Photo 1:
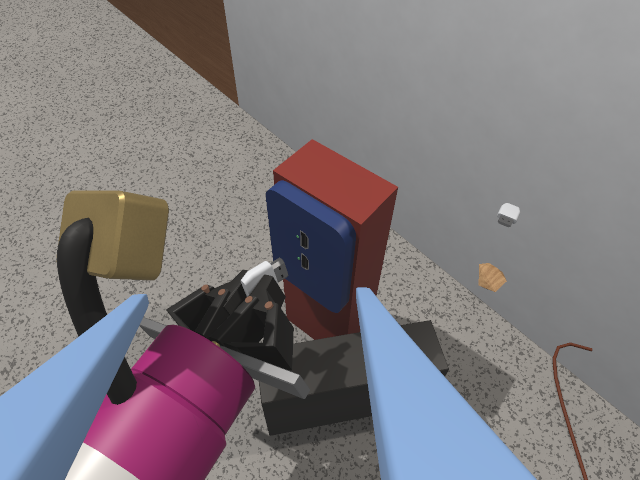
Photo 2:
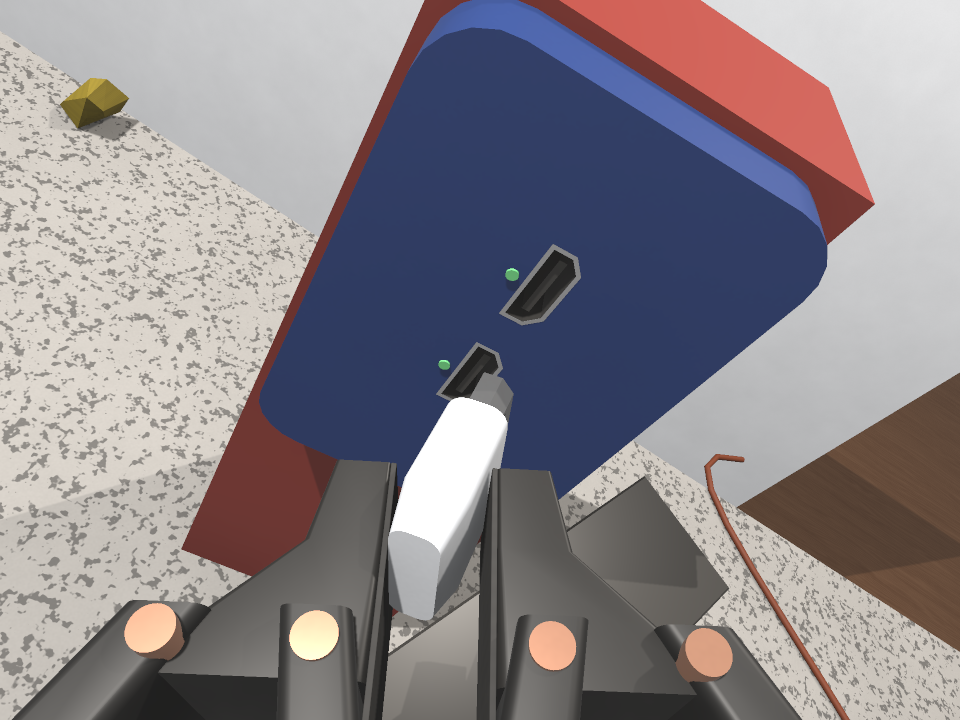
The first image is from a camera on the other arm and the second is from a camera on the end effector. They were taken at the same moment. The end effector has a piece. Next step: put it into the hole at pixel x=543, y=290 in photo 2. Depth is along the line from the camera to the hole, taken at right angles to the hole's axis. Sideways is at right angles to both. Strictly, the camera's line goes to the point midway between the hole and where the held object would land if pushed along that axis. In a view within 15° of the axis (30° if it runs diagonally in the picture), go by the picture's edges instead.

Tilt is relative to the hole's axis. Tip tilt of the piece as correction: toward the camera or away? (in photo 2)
As correction, the tip should be tilted 6° toward the camera.
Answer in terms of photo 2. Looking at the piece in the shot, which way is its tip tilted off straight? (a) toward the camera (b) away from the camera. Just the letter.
b
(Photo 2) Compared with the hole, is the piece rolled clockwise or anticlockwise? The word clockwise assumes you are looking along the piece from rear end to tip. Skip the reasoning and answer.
Anticlockwise
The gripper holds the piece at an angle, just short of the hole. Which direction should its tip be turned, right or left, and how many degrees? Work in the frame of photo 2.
Left, 10 degrees
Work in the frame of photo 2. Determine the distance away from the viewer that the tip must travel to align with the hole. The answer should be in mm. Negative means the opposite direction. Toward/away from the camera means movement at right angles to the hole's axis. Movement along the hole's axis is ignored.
-8.0
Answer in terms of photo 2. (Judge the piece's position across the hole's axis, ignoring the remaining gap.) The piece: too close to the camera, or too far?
Too far
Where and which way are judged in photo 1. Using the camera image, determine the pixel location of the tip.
(284, 267)
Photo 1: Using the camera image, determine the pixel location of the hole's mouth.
(304, 240)
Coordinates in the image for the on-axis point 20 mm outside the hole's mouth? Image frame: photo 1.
(283, 261)
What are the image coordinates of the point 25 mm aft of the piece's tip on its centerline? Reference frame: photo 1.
(251, 288)
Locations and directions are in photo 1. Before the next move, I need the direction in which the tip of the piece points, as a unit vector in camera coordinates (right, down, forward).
[0.78, -0.47, 0.41]
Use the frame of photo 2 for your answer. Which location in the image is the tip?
(494, 413)
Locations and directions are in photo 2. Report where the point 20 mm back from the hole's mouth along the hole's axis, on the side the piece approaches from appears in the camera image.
(527, 387)
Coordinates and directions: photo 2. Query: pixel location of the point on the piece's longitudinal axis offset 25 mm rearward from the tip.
(424, 552)
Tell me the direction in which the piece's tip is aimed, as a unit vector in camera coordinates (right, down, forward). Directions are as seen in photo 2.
[0.33, -0.58, 0.74]
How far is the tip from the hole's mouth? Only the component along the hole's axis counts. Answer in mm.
18.8 mm
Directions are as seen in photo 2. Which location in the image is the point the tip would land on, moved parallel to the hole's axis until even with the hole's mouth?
(512, 324)
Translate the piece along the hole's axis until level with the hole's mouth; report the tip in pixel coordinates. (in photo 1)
(304, 248)
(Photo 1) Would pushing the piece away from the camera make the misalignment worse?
Yes
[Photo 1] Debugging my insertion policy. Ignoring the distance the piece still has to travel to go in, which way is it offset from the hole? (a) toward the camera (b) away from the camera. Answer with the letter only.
b
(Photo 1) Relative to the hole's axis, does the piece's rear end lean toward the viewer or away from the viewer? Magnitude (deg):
Away, 4 degrees
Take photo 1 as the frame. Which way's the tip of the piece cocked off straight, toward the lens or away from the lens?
Toward
